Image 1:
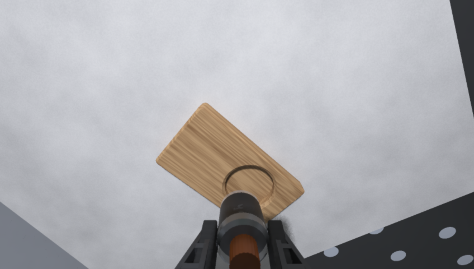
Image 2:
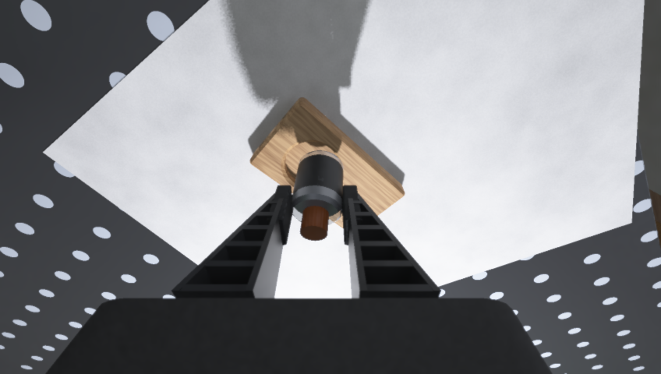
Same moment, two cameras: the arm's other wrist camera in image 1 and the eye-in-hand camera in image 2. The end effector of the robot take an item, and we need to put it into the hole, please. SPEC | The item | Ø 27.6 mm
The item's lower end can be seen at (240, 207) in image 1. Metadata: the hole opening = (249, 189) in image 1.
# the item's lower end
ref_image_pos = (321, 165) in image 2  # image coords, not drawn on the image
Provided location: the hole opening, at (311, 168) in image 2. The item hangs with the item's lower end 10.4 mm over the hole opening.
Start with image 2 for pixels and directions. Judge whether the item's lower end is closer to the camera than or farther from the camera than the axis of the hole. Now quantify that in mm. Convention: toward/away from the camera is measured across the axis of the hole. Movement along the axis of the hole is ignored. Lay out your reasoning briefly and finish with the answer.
Image 2: leading end at (321, 165), hole at (311, 168)
Image 1: leading end at (240, 207), hole at (249, 189)
Let g be the gap along the axis, d the offset away from image 2's camera, and s the offset to the right in image 2
s ≈ 6.0 mm
In image 2 it looks -2.3 mm out along the axis: 0.5 g + 0.87 d - 0.03 s = -2.3
In image 1 it looks 12.0 mm out along the axis: 0.61 g - 0.78 d - 0.14 s = 12.0
Solving: g = 10.3 mm, d = -8.4 mm
Answer: 8.4 mm closer
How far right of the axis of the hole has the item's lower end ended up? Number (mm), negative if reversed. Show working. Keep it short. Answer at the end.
Leading end at (321, 165), hole at (311, 168)
Gap along the axis ≈ 10.4 mm
Pushed straight in, it lands at (321, 158)
Its miss has a component of 9.0 px right
Scale that way ≈ 1.51 px/mm
Offset = 9.0 / 1.51 = 6.0 mm
Answer: 6.0
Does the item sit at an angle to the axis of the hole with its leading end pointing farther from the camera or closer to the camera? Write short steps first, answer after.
Leading end at (321, 165)
30 mm back along its center line: (317, 203)
If it were straight, that would be at (319, 193)
The difference has a component of 10.5 px farther from the camera
At about 1.51 px/mm, that's 10.5 / 1.51 = 7.0 mm
Its back end leans asin(7.0 / 30) = 13° that way, so its leading end points closer to the camera
Answer: closer
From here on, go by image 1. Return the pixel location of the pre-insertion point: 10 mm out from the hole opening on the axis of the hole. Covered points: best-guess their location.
(250, 198)
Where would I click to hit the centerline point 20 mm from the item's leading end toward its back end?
(241, 225)
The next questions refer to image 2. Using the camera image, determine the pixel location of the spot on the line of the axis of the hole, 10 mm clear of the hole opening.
(310, 176)
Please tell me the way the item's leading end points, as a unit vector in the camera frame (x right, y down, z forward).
[0.05, -0.73, 0.68]
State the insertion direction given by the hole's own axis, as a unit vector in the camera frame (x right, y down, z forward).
[0.00, -0.56, 0.83]
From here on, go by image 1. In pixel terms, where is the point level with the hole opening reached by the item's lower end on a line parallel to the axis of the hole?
(240, 197)
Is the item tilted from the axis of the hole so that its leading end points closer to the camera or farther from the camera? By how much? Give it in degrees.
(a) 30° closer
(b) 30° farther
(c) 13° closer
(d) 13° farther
d
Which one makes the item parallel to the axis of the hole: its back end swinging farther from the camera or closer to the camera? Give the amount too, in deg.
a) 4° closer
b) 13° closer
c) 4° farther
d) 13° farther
d
